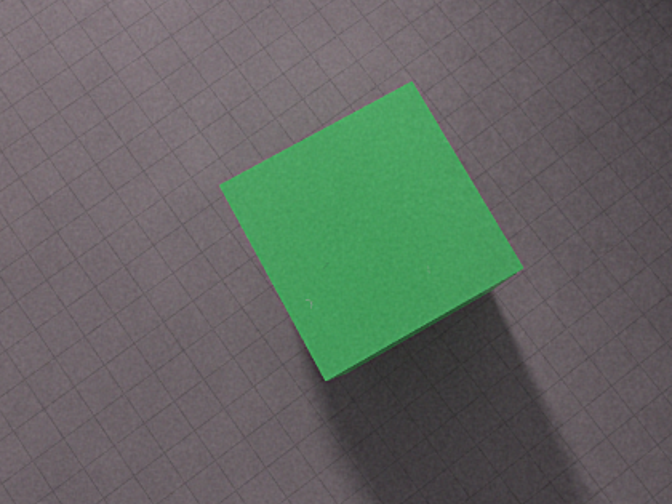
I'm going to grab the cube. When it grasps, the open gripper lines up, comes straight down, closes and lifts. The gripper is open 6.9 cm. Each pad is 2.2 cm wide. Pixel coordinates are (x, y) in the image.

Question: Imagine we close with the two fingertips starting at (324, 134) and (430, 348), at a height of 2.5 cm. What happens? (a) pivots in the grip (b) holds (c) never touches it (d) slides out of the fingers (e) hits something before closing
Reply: b
